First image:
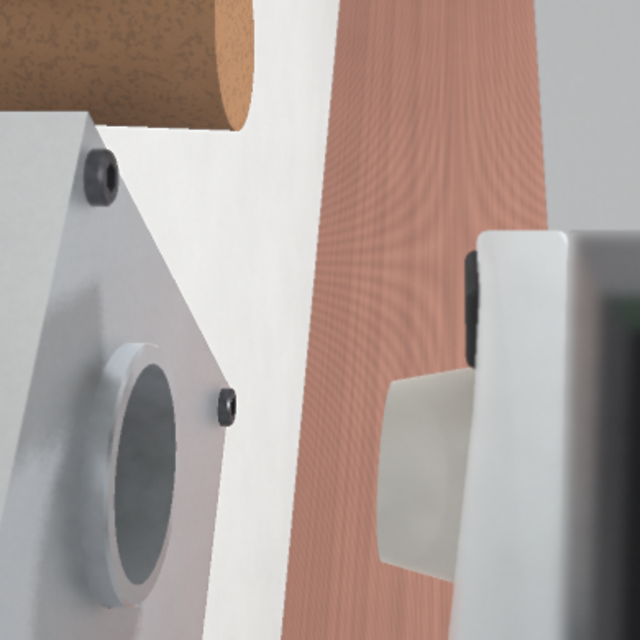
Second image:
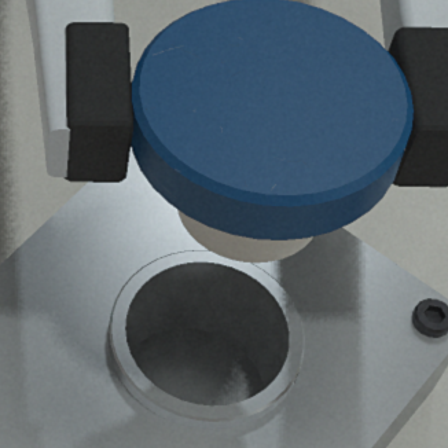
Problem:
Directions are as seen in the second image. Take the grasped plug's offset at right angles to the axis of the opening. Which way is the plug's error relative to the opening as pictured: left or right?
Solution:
Right
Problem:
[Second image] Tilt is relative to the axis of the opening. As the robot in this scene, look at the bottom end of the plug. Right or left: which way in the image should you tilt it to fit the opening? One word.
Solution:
left
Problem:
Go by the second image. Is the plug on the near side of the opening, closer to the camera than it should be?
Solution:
No
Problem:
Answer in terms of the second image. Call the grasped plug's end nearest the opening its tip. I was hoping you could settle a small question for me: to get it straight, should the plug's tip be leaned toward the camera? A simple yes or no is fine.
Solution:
No
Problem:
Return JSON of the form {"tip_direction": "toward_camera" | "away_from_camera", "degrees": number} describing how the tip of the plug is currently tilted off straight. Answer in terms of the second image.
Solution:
{"tip_direction": "toward_camera", "degrees": 3}
